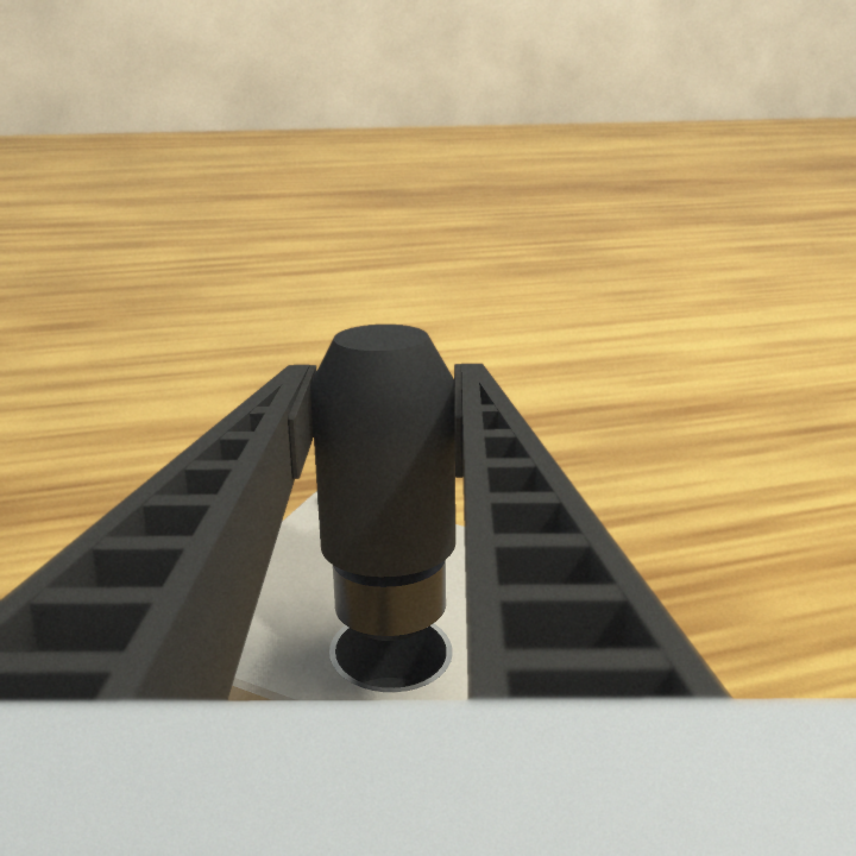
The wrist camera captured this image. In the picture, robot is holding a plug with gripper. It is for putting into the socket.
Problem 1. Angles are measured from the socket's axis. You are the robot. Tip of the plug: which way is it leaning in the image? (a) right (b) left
a

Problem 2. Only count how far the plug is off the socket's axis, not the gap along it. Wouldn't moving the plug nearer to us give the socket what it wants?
No

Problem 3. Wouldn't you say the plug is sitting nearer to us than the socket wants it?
Yes

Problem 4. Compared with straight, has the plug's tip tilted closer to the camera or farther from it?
Closer to the camera.

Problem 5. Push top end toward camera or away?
toward
